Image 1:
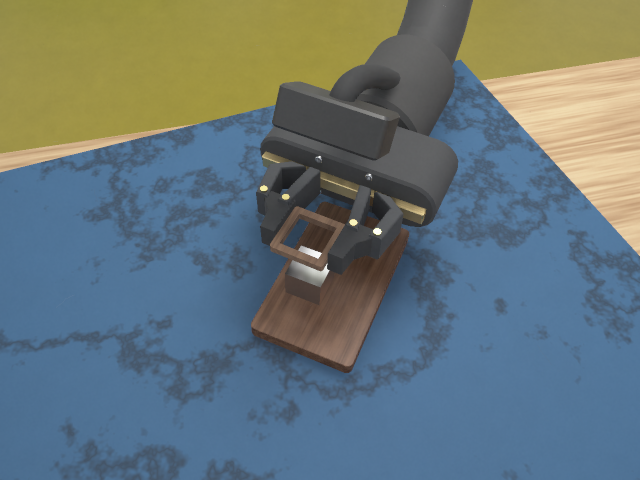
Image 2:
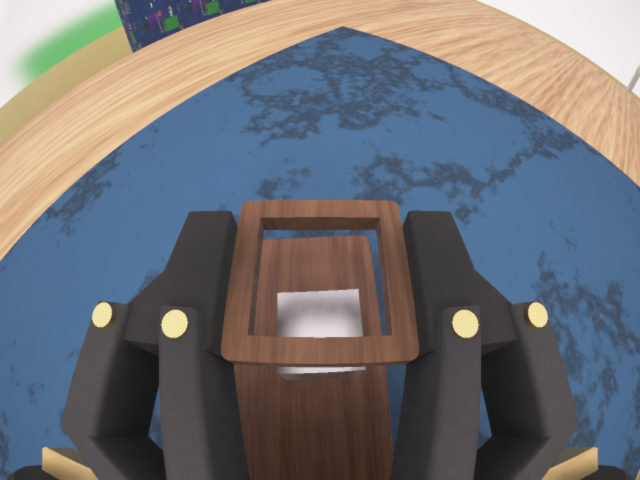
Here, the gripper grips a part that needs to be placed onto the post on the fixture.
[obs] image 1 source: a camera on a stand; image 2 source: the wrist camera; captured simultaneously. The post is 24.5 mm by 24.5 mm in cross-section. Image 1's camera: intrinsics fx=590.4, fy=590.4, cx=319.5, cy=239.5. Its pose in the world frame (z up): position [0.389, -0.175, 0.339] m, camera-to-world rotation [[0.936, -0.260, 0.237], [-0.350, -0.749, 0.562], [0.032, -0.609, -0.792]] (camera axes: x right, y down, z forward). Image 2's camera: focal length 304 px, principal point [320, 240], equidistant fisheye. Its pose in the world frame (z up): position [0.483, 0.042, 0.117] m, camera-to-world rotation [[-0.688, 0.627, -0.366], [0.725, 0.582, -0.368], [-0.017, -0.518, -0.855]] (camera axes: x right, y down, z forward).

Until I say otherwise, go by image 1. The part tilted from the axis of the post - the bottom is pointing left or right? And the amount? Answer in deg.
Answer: Right, 1°
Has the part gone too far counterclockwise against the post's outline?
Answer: No
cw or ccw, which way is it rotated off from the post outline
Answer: cw
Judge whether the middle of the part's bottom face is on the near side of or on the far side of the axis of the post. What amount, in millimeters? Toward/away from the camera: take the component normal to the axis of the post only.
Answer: Near side, 2 mm
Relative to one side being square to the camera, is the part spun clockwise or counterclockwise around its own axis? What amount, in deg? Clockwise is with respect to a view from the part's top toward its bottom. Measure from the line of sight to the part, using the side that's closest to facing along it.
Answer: Clockwise, 27°
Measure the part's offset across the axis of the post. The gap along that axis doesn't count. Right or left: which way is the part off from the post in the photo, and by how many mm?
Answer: Left, 2 mm
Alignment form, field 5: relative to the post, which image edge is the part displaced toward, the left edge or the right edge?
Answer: Left edge
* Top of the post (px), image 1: [310, 265]
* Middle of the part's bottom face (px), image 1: [308, 240]
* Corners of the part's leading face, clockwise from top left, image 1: [296, 210], [346, 230], [322, 272], [269, 250]
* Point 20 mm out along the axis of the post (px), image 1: [311, 247]
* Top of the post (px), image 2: [319, 330]
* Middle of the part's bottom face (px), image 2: [320, 282]
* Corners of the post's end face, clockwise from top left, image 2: [277, 292], [358, 289], [365, 369], [277, 373]
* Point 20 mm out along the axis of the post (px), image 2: [318, 309]
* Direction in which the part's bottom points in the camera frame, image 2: [0.00, 0.53, 0.85]
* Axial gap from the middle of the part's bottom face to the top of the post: 29 mm
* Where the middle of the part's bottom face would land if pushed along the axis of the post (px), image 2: [321, 321]
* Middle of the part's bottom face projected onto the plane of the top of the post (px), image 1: [307, 268]
